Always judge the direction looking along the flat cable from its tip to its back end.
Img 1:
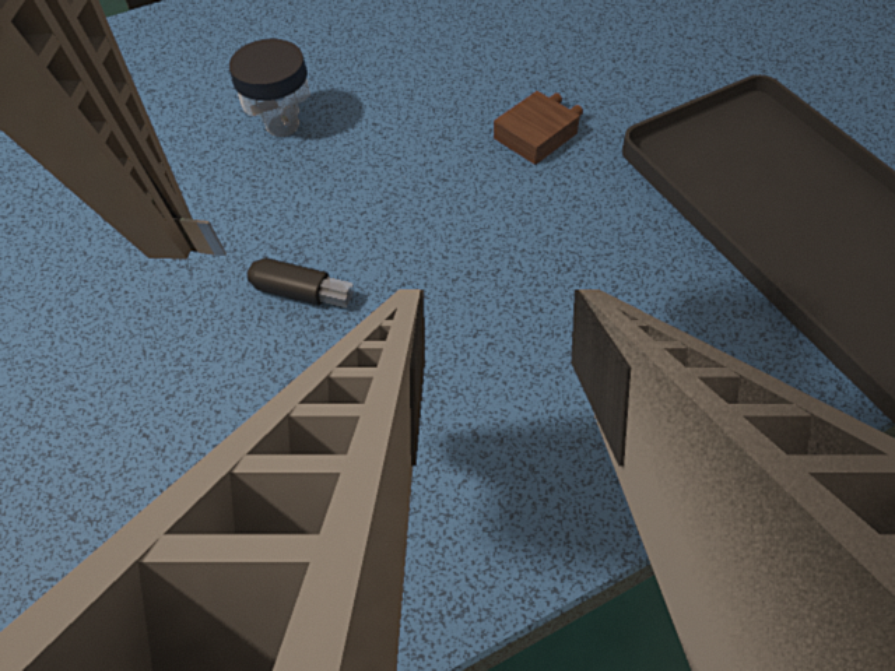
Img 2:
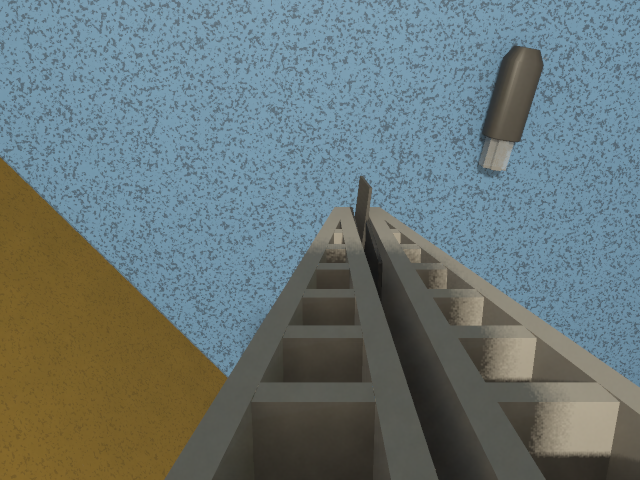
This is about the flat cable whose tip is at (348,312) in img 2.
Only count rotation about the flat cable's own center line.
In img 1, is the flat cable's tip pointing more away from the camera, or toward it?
toward

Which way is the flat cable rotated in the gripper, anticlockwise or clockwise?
clockwise
